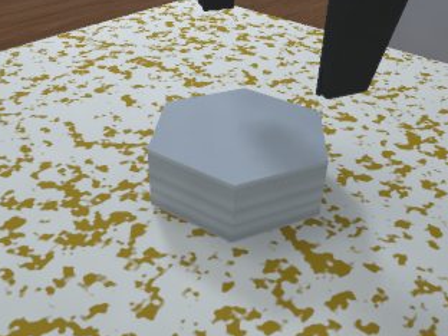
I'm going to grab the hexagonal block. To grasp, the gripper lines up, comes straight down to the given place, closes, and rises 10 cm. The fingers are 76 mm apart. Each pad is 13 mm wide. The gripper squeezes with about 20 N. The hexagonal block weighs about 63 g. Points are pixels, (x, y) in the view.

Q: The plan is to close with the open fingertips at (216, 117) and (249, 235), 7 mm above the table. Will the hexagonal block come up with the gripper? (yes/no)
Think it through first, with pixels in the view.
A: Way in: clear.
The fingers overlap it by 16 mm from their tips.
Width at the pads: 64 mm
Once gripped, the pads press on it about 10° from head-on.
Weight: about 63 g
Center of mass: (238, 156), 3 mm horizontally from the middle of where it's gripped
The pads can hold that.
Answer: yes
